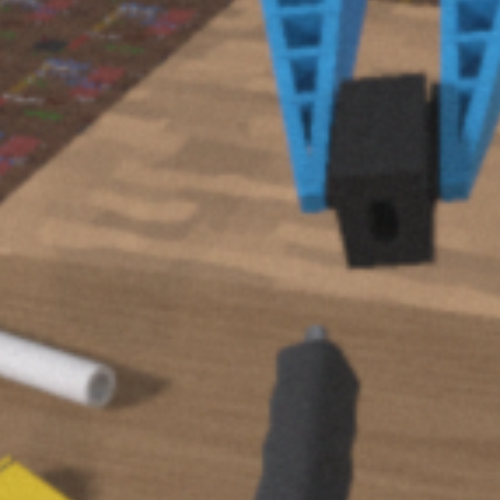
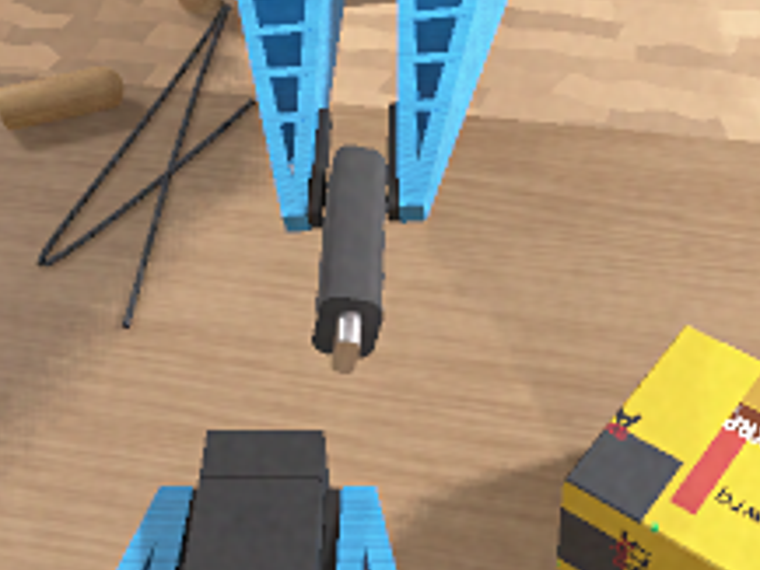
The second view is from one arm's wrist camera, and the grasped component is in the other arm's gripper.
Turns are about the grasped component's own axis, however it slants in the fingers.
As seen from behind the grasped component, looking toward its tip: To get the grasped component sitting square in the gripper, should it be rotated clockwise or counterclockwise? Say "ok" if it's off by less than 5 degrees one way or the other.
clockwise
